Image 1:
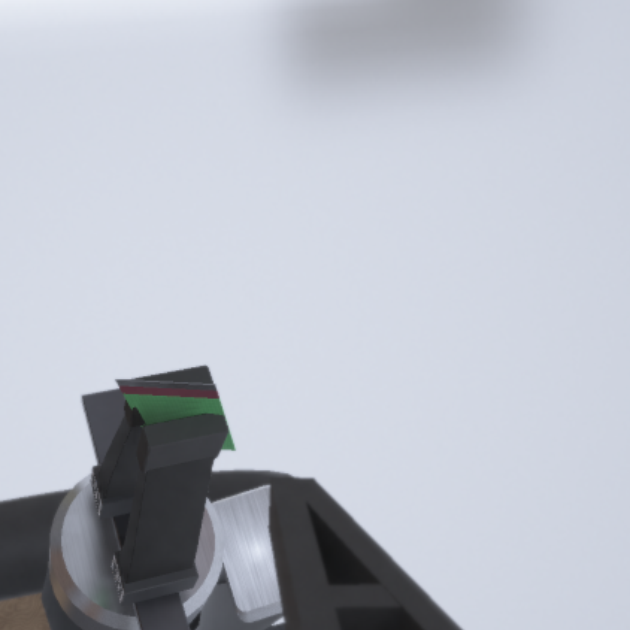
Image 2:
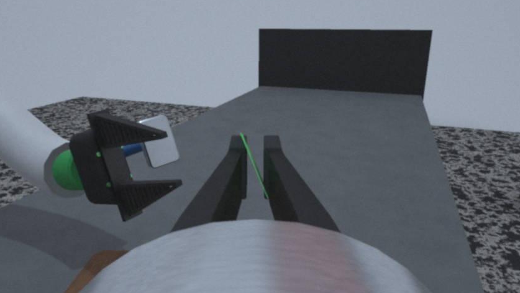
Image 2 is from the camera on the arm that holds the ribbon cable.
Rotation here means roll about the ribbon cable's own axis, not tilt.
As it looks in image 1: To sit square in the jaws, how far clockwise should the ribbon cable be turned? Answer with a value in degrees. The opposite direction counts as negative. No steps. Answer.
-23
